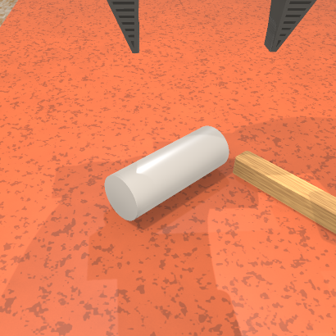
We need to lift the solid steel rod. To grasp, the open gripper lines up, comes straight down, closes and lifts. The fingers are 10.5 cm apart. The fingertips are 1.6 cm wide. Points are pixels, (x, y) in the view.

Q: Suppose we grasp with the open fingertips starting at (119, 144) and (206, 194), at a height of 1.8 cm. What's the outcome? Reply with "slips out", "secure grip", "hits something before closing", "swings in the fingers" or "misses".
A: secure grip
